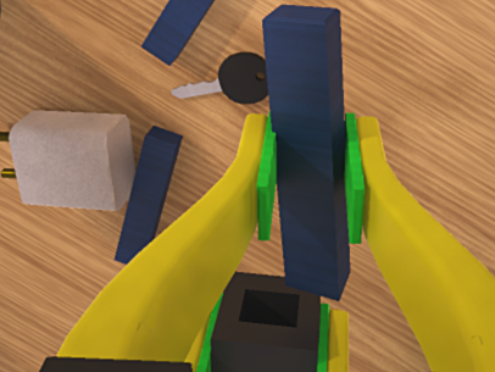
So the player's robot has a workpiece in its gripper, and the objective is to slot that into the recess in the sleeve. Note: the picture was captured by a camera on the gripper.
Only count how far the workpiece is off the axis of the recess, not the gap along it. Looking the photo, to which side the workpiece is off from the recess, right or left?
Right

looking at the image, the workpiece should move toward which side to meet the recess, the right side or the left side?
the left side

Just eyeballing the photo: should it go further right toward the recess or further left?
It should go further left.

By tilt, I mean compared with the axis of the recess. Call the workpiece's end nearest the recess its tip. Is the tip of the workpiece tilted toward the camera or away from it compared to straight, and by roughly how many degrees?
Away from the camera, 2°

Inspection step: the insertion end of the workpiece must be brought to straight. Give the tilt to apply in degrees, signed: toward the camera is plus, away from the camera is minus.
2°

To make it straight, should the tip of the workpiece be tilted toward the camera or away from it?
The tip should be tilted 2° toward the camera.

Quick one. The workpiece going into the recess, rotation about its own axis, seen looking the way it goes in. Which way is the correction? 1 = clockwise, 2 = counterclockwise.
2

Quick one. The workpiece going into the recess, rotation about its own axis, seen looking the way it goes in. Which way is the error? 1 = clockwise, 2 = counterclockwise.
1

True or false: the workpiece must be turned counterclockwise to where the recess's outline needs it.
True

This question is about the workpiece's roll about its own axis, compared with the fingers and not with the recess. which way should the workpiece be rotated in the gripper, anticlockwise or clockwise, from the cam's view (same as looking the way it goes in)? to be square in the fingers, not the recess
anticlockwise

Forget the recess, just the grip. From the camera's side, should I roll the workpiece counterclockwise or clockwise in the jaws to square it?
counterclockwise

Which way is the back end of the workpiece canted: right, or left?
It's canted left.

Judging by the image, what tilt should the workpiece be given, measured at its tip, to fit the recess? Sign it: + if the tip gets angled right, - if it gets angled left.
-6°

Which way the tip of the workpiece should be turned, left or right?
It should be turned to the left.

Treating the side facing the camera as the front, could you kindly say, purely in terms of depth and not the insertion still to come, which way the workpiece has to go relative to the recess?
Toward the back

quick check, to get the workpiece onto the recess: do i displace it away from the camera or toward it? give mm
away from the camera, 0.9 mm
